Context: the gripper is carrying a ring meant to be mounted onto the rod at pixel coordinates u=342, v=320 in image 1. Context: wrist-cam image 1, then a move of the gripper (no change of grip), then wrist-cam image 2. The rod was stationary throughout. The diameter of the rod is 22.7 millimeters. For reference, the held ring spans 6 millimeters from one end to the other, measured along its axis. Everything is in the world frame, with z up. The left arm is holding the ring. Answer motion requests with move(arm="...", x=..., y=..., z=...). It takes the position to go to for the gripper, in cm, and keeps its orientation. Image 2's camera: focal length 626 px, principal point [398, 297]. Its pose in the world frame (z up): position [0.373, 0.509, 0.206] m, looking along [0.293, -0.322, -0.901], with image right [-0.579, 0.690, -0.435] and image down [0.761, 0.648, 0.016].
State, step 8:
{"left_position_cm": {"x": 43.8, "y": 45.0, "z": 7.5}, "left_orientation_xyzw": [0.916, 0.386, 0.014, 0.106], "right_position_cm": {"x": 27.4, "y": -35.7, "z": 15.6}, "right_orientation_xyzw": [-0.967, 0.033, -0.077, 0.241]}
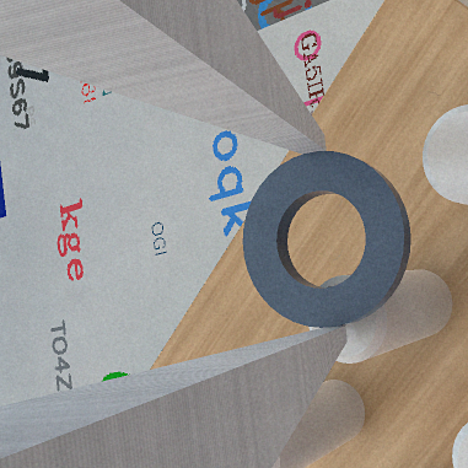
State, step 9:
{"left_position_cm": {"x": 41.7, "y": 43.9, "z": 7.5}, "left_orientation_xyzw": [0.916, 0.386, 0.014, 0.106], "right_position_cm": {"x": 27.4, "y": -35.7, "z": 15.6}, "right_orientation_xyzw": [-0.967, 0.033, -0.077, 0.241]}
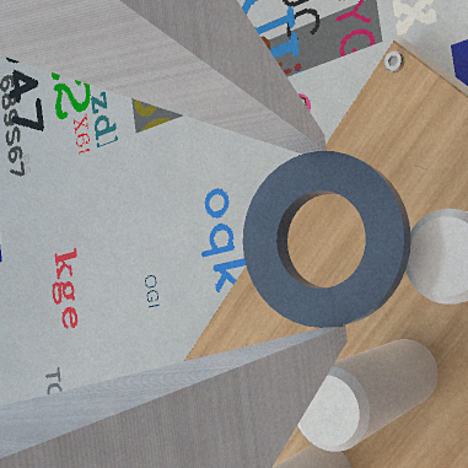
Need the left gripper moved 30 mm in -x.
move(arm="left", x=38.7, y=43.9, z=7.5)
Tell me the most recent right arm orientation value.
[-0.967, 0.033, -0.077, 0.241]
